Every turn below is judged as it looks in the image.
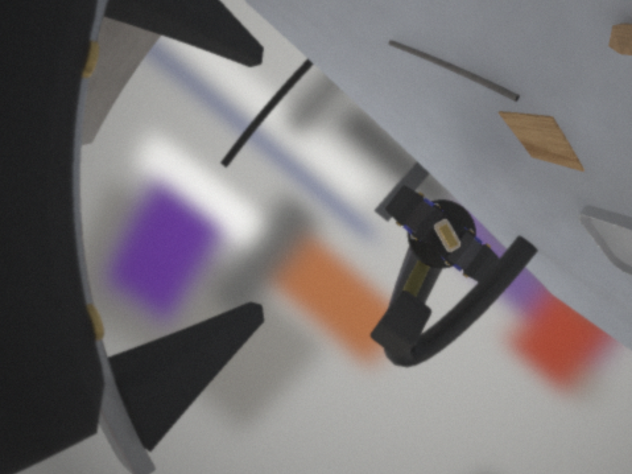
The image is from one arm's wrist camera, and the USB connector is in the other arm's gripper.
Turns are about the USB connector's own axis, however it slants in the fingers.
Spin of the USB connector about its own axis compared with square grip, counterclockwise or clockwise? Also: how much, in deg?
Clockwise, 23°
